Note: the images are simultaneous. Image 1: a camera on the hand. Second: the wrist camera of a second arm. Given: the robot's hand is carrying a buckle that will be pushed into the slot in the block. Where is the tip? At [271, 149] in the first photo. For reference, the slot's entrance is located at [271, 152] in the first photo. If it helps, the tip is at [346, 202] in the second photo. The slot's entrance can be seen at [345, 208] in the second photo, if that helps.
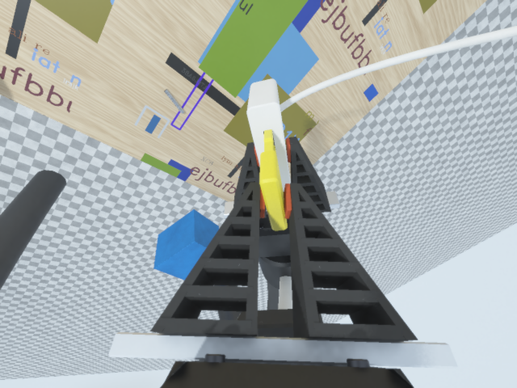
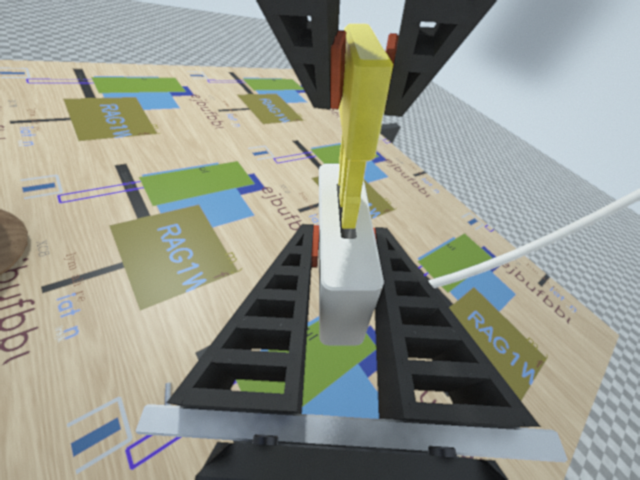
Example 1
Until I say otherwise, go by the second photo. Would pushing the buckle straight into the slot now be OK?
Not yet. Move the buckle 2.4 mm towards the camera. Then slide it straight in.
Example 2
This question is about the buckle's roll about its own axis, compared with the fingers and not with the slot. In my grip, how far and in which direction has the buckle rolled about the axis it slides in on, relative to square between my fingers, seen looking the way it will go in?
12.8° counterclockwise
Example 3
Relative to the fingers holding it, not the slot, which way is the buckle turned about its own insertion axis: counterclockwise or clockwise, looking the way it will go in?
Counterclockwise
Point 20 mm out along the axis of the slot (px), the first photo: [272, 172]
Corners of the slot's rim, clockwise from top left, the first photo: [262, 131], [272, 129], [279, 171], [271, 172]
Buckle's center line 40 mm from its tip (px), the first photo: [274, 194]
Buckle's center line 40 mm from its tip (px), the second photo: [360, 81]
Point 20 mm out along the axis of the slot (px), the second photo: [351, 158]
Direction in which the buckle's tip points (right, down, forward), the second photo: [-0.01, 0.66, 0.75]
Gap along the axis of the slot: 0.6 mm
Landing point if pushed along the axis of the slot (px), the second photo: [346, 203]
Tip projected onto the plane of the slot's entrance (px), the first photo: [271, 149]
